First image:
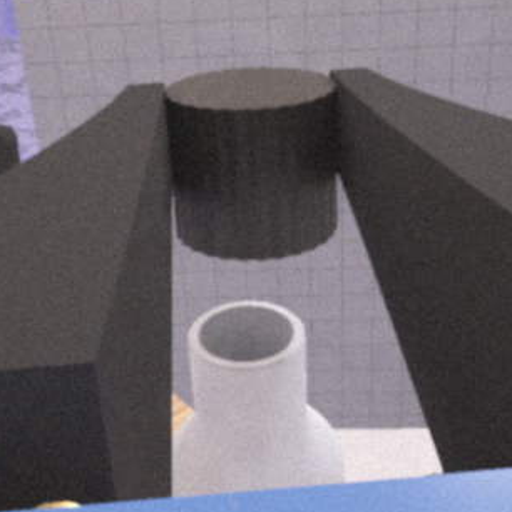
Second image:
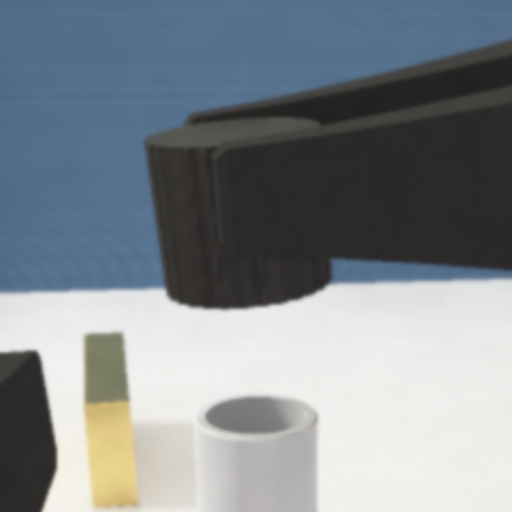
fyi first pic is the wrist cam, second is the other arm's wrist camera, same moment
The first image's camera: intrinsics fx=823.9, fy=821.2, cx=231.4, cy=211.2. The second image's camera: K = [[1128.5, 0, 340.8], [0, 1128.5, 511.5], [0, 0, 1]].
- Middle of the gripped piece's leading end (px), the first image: (256, 226)
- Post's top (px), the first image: (246, 332)
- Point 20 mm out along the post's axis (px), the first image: (240, 245)
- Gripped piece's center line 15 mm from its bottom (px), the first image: (253, 149)
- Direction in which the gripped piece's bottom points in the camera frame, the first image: [0.05, 0.92, 0.38]
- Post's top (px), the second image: (256, 414)
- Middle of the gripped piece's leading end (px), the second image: (249, 285)
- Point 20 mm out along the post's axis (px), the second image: (253, 311)
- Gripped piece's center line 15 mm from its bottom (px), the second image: (240, 201)
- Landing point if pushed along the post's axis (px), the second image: (252, 408)
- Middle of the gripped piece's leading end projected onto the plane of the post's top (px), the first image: (261, 330)
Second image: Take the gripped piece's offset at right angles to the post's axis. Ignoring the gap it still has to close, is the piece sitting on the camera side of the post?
No
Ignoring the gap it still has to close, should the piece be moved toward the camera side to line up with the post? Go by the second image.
Yes
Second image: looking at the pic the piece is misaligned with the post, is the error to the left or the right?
to the left
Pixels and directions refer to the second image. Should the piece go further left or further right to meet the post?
right
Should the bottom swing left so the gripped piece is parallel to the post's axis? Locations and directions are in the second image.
Yes
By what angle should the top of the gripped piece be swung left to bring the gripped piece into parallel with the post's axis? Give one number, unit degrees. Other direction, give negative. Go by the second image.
-4.8
